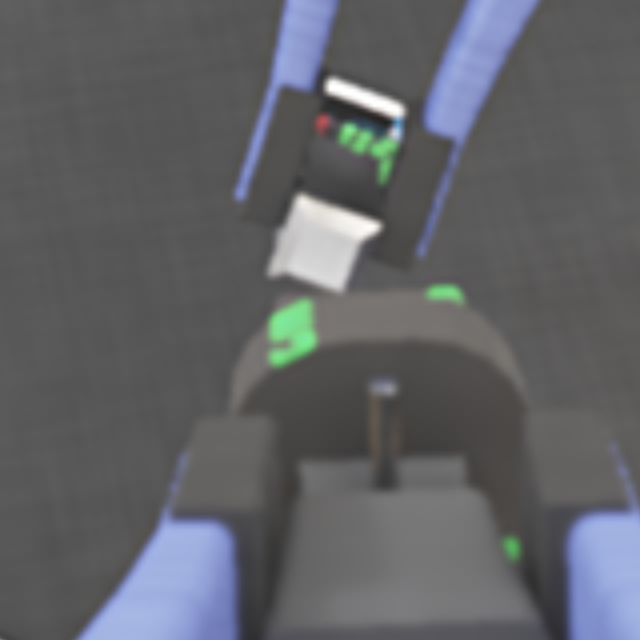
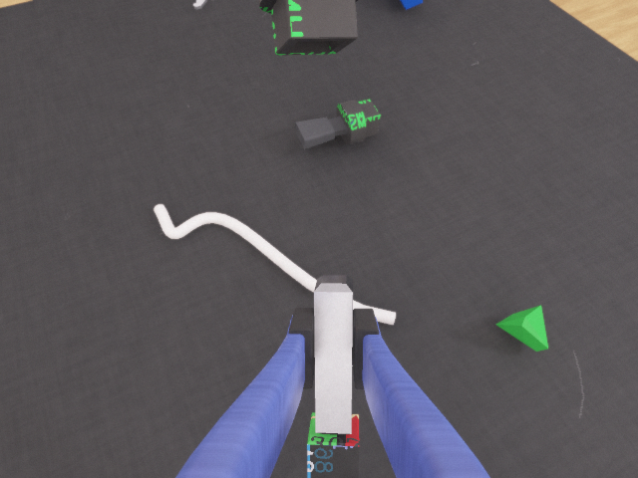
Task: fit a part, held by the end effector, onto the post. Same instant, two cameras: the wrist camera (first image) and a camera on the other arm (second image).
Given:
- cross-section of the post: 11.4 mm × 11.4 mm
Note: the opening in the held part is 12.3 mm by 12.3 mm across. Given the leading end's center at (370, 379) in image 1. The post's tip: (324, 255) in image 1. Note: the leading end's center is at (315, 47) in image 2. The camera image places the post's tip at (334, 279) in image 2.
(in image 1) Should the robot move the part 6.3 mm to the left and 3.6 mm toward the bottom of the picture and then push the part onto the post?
Not yet. Swing the part's back end 3° to the left and 6° toward the top of the picture, pivoting on its leading end. Roll it 22° clockwise, as seen from its back end. Then make that move, and push it straight on.
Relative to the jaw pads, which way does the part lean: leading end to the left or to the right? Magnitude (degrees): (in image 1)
3° left
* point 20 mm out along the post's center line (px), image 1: (319, 294)
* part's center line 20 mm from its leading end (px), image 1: (381, 471)
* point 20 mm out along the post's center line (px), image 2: (334, 214)
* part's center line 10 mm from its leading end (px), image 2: (311, 6)
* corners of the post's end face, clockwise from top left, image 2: (322, 275), (346, 275), (346, 283), (321, 283)
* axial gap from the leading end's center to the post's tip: 65.5 mm
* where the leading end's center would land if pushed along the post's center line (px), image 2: (317, 285)
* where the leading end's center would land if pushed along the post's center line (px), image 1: (373, 227)
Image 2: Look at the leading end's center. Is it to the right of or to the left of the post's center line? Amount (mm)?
5.0 mm left
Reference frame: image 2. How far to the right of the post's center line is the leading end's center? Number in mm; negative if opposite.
-5.0
